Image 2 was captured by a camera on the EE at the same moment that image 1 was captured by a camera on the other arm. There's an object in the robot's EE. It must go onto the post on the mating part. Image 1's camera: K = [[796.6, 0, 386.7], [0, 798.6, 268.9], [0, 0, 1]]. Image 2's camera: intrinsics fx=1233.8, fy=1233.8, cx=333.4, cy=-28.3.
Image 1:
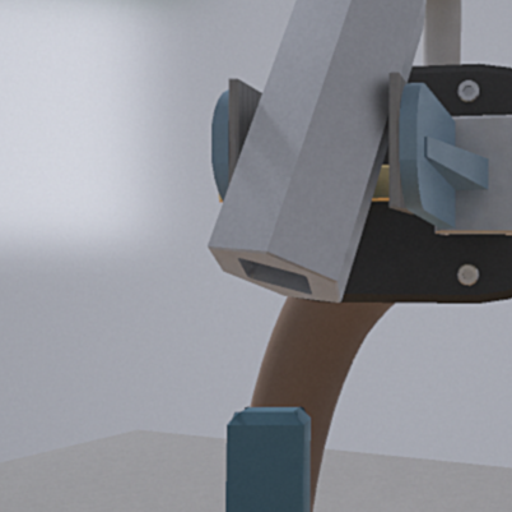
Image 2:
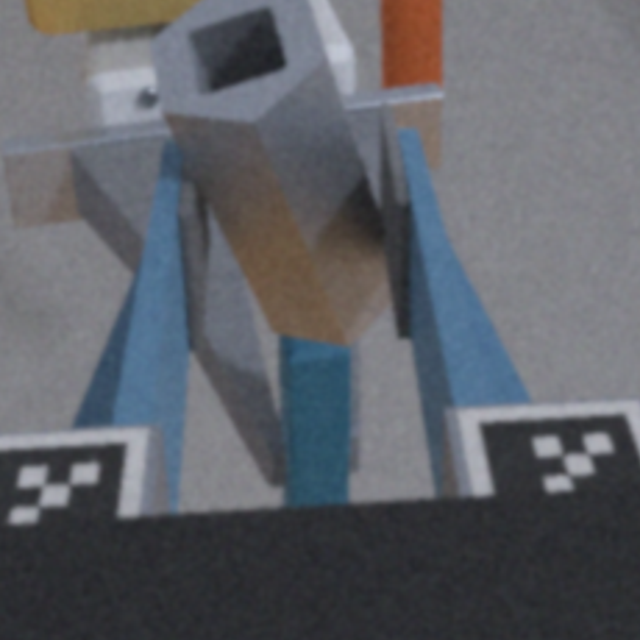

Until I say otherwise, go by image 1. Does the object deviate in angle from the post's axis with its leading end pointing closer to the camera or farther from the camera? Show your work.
If it were straight, the object would be seen about 94° from end-on
It's seen about 104° from end-on
Its back end leans 104 - 94 = 10° farther from the camera, so its leading end points closer to the camera
Final answer: closer
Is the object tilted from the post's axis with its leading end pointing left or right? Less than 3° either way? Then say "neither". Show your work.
Leading end at (276, 276)
30 mm back along its center line: (336, 93)
If it were straight, that would be at (278, 68)
The difference has a component of 59.7 px right
At about 6.82 px/mm, that's 59.7 / 6.82 = 8.8 mm
Its back end leans asin(8.8 / 30) = 17° that way, so its leading end points left
Final answer: left
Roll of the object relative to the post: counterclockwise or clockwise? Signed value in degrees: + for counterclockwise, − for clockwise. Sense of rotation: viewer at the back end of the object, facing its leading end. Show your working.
Across its leading end, its midline runs from (214, 260) to (338, 293)
Matched to the post, that would run from (214, 259) to (338, 294)
So it's rolled about 1° clockwise
Final answer: -1
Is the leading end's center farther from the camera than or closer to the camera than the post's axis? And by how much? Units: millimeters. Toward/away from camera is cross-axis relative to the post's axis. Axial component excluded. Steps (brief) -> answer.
Image 1: leading end at (276, 276), post at (270, 409)
Image 2: leading end at (330, 279), post at (313, 327)
Let g be the gap along the axis, d the offset away from image 1's camera, and s the offset to the right in image 1
s ≈ 0.5 mm
In image 1 it looks 18.3 mm out along the axis: 1.0 g + 0.09 d = 18.3
In image 2 it looks 6.3 mm out along the axis: 0.7 g - 0.67 d - 0.24 s = 6.3
Solving: g = 17.5 mm, d = 8.7 mm
Final answer: farther, 8.7 mm
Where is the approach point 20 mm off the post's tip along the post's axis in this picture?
(272, 253)
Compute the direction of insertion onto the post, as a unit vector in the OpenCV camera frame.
[0.00, 1.00, -0.08]
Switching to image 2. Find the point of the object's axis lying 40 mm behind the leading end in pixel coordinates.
(255, 96)
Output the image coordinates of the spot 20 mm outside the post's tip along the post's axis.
(312, 224)
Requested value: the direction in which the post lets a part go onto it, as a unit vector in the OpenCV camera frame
[0.00, 0.87, 0.50]
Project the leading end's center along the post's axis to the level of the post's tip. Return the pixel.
(330, 371)
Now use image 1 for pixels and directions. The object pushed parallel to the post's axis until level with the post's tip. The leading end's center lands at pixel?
(274, 403)
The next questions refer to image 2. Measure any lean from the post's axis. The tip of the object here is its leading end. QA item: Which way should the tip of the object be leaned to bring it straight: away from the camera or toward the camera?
The tip should be leaned 15° toward the camera.
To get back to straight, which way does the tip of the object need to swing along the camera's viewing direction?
Toward the camera
